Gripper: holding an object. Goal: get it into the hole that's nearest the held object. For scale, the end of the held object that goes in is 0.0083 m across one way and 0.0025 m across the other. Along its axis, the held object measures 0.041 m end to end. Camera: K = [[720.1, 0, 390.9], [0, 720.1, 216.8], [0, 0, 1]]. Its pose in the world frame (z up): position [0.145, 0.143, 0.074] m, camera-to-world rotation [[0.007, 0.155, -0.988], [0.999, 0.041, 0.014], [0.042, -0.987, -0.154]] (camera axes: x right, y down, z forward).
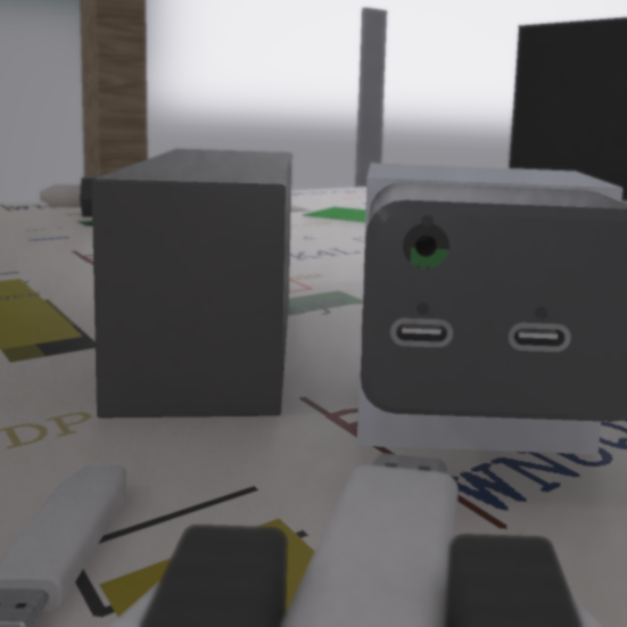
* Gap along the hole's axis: 43.3 mm
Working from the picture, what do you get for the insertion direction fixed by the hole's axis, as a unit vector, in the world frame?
[-1.00, 0.00, 0.00]
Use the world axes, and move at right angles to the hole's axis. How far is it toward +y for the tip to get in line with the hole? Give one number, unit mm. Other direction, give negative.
3.3
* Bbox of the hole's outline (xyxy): [396, 323, 447, 341]
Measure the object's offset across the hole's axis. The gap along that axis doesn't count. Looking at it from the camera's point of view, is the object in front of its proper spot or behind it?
behind
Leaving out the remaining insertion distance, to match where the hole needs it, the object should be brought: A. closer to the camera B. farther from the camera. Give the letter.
A
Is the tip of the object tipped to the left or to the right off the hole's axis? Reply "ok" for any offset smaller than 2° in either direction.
Right
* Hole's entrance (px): [421, 332]
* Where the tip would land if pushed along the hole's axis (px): [402, 341]
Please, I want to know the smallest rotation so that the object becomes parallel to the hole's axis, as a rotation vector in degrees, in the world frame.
[0, 5, 8]
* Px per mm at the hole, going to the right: 5.8
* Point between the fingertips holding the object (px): [366, 596]
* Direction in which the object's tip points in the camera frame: [0.13, -0.06, 0.99]
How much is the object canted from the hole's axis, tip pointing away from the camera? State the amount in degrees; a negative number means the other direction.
6
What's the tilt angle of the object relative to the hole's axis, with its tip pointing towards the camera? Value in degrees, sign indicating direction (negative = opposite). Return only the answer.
-6
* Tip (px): [410, 466]
